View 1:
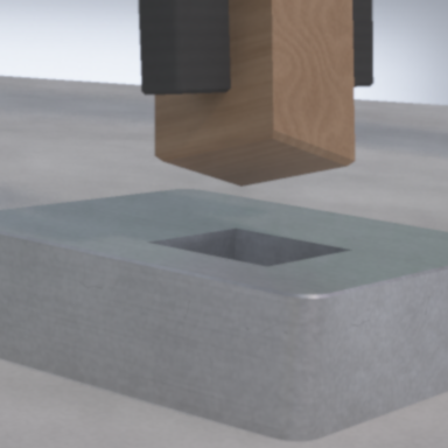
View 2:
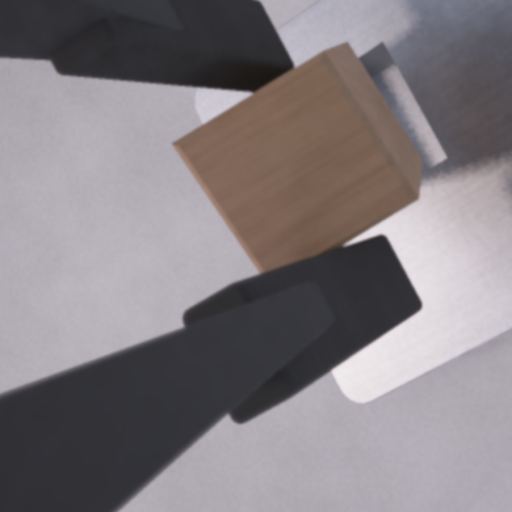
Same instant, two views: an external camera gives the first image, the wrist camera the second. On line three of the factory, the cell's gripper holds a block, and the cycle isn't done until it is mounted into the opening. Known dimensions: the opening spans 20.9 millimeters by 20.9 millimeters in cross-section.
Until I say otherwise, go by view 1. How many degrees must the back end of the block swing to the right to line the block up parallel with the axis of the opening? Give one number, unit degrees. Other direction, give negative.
4
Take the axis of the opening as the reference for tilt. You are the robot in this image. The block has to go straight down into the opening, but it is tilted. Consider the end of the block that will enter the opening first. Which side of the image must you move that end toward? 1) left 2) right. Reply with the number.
1
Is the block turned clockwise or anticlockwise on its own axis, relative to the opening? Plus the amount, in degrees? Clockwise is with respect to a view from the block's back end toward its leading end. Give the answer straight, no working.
0°
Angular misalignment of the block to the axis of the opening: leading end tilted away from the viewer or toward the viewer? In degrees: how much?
toward, 22°
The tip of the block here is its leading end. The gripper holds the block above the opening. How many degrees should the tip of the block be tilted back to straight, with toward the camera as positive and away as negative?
-22°
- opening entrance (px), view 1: (250, 246)
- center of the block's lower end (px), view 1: (255, 164)
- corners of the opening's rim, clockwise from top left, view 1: (147, 242), (236, 228), (352, 250), (267, 266)
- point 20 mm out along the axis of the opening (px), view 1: (260, 104)
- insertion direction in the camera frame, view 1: [-0.06, 0.97, 0.24]
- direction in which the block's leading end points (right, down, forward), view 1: [0.00, 0.99, -0.14]
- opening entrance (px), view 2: (362, 132)
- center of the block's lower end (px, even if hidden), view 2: (326, 136)
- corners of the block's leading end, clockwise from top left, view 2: (236, 116), (346, 48), (414, 156), (307, 222)
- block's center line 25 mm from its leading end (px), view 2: (301, 166)
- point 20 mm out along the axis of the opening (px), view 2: (296, 140)
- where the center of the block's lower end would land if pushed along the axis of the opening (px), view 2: (362, 132)
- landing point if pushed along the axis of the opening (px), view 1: (250, 246)
